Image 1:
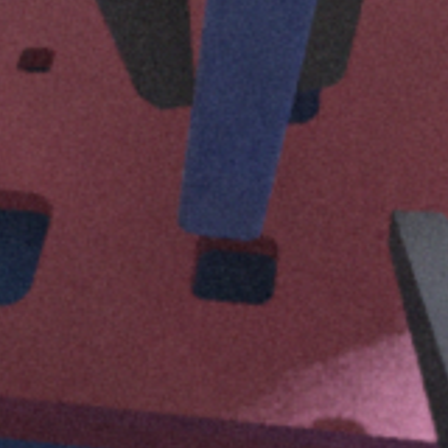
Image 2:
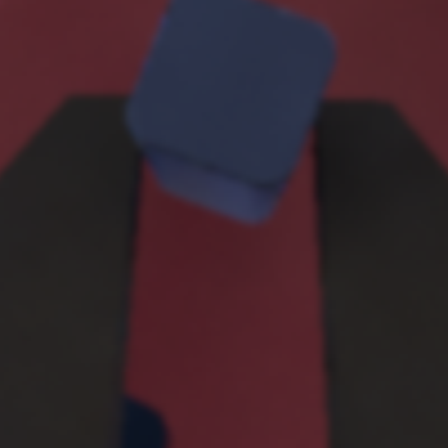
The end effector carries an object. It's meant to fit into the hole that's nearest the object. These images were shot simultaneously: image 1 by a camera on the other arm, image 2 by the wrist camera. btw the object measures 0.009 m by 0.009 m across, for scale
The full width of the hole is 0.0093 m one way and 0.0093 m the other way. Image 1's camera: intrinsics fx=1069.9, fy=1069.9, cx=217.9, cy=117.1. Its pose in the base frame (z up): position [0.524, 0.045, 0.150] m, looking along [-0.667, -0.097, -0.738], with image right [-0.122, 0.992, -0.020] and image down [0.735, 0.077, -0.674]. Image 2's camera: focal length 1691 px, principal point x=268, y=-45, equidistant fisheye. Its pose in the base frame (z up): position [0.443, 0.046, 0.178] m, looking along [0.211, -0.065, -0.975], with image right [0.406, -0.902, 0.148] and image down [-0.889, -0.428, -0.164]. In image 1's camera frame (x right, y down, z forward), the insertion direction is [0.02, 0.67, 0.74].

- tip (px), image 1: x=221, y=204
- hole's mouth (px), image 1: x=234, y=267
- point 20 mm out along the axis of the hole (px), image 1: x=233, y=148
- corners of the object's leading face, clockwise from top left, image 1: x=183, y=166, x=264, y=176, x=261, y=243, x=175, y=233
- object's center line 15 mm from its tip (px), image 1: x=238, y=109
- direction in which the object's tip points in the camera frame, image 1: [-0.11, 0.67, 0.74]
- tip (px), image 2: x=230, y=148
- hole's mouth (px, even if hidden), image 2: x=210, y=114
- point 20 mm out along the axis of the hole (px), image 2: x=246, y=92
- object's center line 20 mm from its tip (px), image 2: x=231, y=115
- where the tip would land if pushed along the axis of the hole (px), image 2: x=217, y=153
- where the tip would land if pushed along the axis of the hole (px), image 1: x=222, y=247

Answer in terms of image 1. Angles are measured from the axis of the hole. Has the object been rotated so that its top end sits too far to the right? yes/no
yes

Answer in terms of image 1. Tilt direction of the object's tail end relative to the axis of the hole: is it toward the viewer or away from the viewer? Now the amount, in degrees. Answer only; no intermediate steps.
0.3° toward

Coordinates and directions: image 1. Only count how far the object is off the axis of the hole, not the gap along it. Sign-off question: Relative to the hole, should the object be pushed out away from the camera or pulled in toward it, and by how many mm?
In toward the camera, 3 mm

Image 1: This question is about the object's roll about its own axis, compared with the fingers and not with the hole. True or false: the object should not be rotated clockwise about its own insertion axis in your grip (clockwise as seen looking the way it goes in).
True

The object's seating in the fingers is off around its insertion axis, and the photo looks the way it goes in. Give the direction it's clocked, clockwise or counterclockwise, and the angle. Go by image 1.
clockwise, 20.1°

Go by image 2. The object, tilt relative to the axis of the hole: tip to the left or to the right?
right
